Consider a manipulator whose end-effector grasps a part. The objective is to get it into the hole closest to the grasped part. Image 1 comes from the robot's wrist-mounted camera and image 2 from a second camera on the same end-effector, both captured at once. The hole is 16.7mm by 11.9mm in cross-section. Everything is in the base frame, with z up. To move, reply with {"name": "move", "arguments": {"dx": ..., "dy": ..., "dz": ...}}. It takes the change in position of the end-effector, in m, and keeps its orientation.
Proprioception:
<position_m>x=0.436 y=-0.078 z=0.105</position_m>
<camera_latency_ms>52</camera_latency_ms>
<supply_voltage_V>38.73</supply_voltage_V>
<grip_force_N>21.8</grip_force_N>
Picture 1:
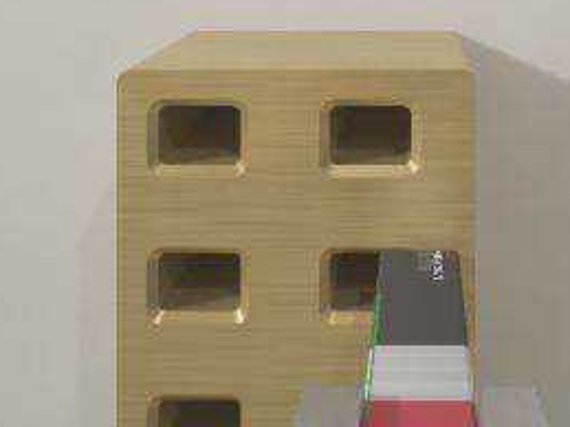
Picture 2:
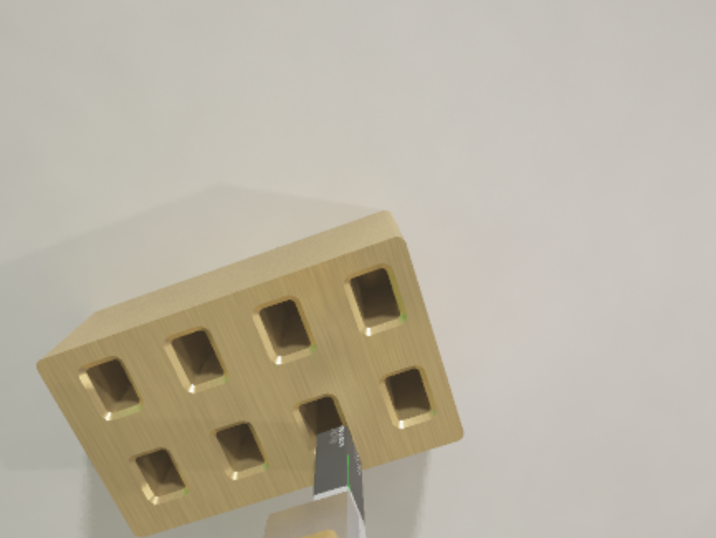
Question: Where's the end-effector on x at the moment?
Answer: 0.436
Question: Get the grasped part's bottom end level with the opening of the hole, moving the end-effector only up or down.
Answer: {"name": "move", "arguments": {"dx": 0.000, "dy": 0.000, "dz": -0.001}}
